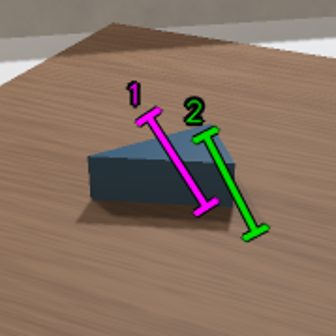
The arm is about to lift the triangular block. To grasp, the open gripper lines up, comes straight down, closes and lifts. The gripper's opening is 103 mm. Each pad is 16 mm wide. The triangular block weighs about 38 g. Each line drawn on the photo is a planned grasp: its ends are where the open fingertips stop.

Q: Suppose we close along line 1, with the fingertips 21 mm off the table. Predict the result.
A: It's held firmly, and lifts cleanly.
